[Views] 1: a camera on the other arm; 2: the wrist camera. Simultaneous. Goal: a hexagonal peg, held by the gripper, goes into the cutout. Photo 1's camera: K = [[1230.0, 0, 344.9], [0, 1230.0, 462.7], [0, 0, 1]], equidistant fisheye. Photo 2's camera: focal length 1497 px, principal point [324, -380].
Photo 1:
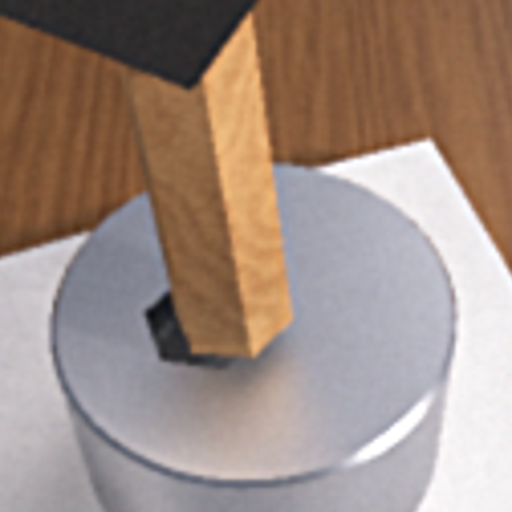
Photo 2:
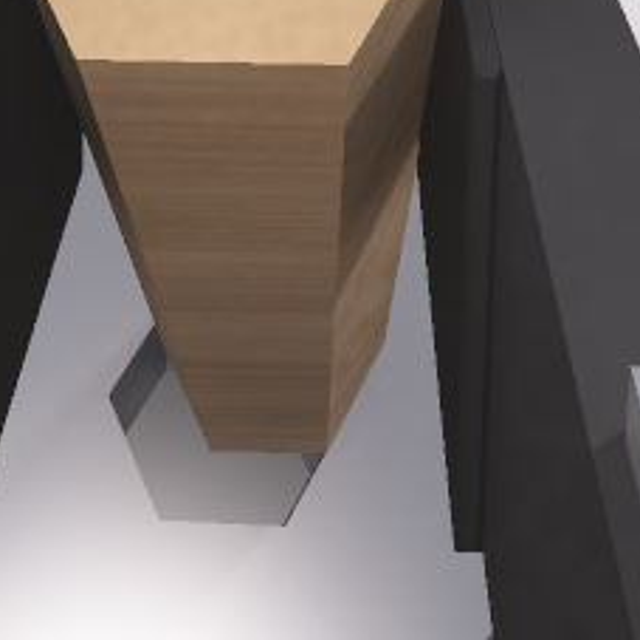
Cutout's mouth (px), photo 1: [205, 320]
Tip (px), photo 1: [233, 315]
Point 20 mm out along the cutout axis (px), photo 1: [196, 252]
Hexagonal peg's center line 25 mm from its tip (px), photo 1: [215, 217]
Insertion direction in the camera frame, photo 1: [-0.02, 0.51, 0.86]
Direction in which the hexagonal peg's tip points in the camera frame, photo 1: [0.06, 0.58, 0.81]
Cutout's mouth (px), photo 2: [229, 401]
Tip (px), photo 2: [272, 342]
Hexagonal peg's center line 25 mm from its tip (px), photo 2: [266, 281]
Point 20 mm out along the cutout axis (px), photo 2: [244, 352]
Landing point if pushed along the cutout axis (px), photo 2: [268, 352]
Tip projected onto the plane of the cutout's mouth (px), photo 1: [234, 328]
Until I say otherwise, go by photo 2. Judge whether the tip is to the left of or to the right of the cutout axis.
Right
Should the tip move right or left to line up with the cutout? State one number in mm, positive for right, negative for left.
-4
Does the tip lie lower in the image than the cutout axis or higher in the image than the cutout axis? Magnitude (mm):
5 mm higher
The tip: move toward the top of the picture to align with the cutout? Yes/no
No
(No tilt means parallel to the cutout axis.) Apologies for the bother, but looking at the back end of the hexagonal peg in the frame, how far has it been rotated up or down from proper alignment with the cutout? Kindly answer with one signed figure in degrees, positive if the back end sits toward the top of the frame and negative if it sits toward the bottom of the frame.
-2°
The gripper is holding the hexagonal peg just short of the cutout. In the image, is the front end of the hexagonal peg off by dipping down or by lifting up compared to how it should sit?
up
